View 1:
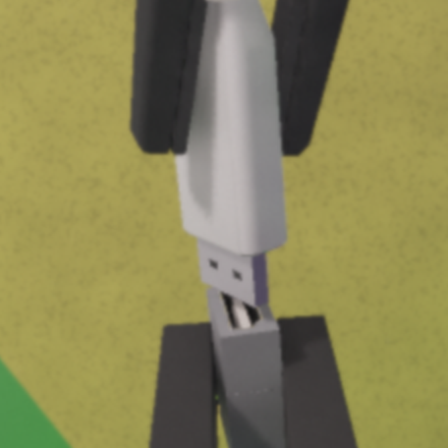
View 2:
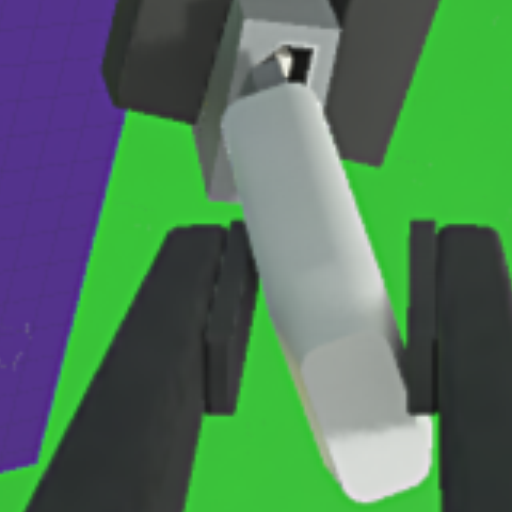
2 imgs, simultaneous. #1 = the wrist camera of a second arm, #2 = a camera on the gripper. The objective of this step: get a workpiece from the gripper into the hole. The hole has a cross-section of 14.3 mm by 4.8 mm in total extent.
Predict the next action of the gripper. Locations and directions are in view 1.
Turn the workpiece 29° clockwise, as seen from its back end. Then push it straight in.

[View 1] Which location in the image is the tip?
(239, 290)

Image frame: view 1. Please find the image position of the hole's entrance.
(241, 307)

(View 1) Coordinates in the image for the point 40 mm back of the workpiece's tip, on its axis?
(216, 30)

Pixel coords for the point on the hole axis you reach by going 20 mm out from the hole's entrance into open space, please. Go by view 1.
(230, 186)

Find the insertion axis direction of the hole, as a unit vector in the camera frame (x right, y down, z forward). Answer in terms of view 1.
[0.09, 0.90, 0.43]

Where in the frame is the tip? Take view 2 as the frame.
(278, 131)

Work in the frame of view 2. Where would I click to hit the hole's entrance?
(273, 116)

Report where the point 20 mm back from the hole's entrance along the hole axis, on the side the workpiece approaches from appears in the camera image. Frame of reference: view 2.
(306, 223)

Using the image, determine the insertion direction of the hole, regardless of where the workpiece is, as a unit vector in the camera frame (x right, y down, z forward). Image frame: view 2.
[-0.20, -0.35, 0.92]

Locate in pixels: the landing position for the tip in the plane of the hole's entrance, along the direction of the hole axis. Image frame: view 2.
(273, 116)

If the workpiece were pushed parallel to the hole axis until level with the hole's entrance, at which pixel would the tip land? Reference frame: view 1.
(240, 307)
